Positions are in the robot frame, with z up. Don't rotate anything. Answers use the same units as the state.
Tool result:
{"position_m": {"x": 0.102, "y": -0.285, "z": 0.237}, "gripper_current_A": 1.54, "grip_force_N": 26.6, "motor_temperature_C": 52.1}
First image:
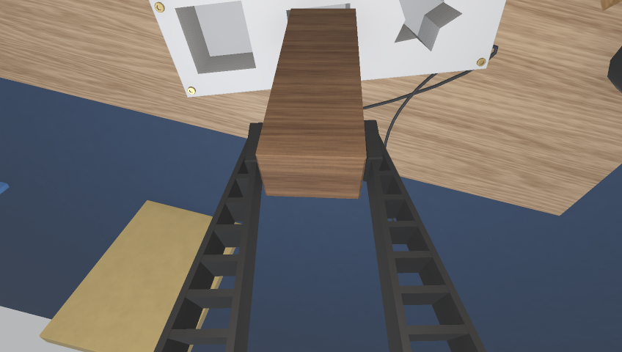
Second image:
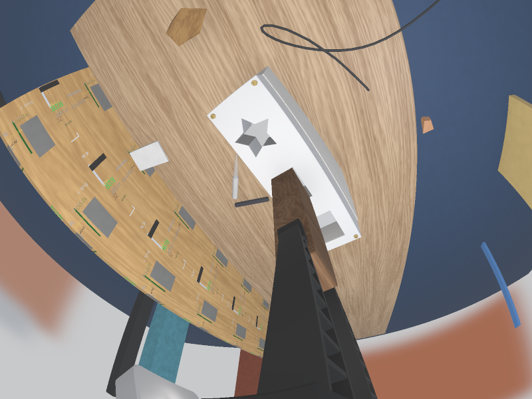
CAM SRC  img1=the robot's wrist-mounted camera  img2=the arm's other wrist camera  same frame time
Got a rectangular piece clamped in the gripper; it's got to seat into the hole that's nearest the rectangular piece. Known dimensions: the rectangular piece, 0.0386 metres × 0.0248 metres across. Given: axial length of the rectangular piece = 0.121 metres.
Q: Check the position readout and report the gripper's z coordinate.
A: 0.237 m
